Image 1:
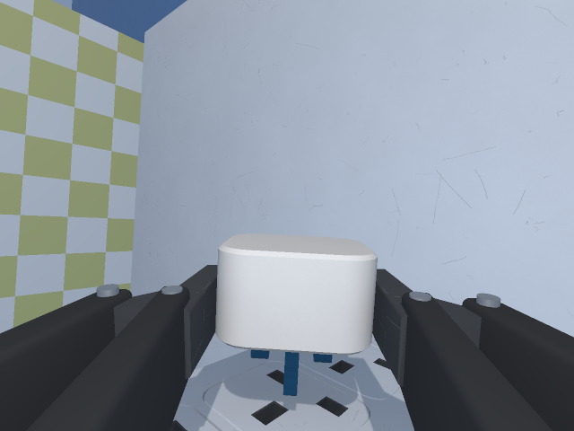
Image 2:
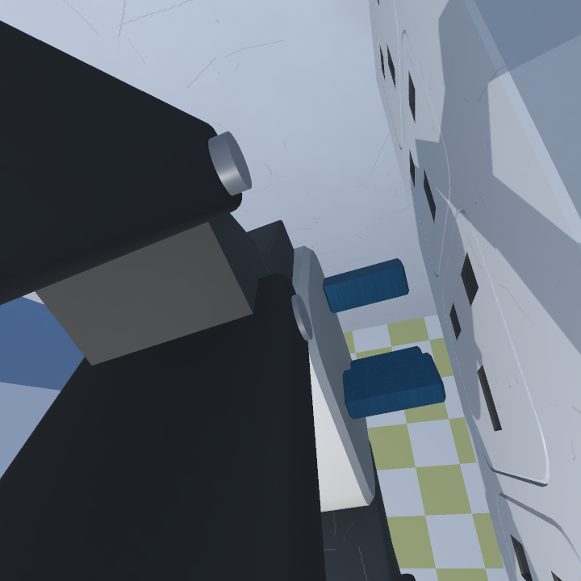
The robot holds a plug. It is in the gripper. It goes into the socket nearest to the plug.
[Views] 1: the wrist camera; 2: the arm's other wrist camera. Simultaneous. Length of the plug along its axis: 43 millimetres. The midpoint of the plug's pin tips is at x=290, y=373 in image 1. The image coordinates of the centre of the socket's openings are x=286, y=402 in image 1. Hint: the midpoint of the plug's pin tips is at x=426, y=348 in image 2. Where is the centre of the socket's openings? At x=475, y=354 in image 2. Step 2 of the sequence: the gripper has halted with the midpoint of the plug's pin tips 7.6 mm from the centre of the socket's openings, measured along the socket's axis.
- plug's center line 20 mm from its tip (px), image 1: x=293, y=313
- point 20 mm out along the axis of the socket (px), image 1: x=292, y=339
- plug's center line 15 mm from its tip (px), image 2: x=348, y=366
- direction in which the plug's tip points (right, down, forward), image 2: [0.95, -0.26, -0.20]
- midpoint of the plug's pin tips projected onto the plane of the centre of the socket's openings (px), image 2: x=470, y=342
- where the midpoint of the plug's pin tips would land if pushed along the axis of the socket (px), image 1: x=288, y=396
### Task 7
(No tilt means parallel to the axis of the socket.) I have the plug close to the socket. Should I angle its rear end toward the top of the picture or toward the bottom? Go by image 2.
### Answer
Top
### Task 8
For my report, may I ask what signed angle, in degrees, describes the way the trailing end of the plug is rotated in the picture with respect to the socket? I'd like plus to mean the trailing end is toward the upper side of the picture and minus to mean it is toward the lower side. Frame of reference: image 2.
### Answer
-4°
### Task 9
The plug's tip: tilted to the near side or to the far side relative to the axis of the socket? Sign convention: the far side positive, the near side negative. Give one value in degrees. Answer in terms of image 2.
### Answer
+1
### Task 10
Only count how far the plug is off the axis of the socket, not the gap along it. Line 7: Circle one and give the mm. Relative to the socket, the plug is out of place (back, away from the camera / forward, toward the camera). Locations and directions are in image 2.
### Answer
Back, away from the camera, 1.9 mm
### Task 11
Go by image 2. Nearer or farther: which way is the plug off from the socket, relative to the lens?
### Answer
Farther
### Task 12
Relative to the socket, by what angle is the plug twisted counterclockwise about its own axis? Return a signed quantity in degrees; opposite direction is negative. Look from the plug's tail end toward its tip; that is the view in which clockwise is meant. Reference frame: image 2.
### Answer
+39
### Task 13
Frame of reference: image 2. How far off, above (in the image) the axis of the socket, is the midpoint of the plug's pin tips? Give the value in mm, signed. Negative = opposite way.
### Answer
+2.2
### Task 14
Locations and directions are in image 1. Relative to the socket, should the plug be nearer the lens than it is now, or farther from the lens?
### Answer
Nearer
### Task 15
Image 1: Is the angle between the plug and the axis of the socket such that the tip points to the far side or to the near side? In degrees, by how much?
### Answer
3 degrees to the far side
